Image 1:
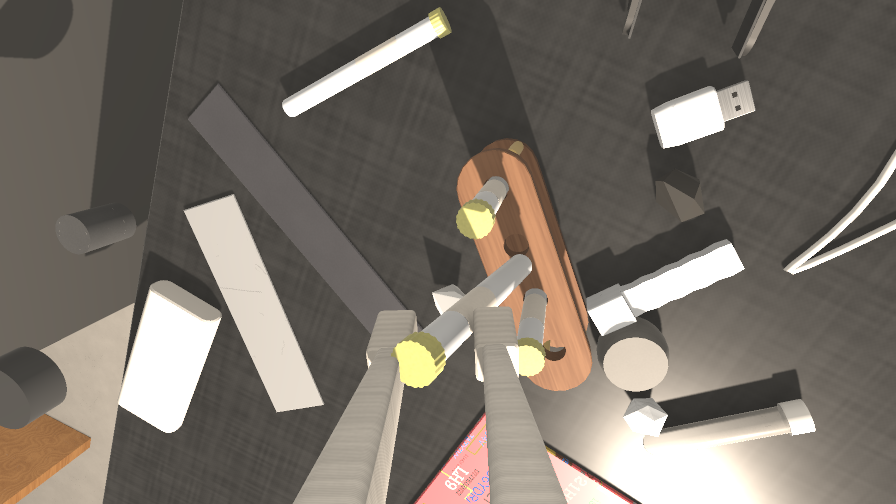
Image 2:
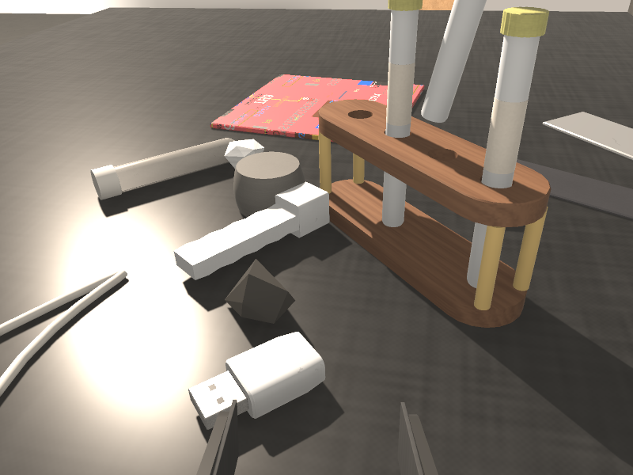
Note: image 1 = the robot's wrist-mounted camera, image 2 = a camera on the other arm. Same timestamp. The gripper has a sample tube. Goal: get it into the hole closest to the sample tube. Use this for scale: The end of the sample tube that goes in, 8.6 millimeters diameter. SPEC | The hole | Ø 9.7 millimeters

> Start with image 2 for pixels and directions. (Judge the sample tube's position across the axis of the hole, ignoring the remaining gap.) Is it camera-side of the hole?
No.

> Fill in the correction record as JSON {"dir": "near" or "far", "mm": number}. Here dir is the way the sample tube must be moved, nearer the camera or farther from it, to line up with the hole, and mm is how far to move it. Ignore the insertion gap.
{"dir": "near", "mm": 2}
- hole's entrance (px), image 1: [516, 246]
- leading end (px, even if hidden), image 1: [521, 265]
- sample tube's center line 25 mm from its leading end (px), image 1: [499, 284]
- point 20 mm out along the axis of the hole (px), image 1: [510, 263]
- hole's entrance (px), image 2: [442, 154]
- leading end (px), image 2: [433, 117]
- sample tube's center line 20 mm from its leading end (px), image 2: [453, 54]
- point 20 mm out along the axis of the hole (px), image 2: [449, 93]
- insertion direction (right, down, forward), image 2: [0.03, 0.84, 0.54]
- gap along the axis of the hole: 12 mm
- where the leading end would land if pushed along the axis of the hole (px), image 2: [430, 151]
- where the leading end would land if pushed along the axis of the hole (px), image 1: [523, 255]

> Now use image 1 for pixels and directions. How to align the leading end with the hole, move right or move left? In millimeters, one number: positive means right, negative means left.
-4

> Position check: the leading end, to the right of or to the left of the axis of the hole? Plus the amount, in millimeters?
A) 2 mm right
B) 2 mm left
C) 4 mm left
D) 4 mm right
D
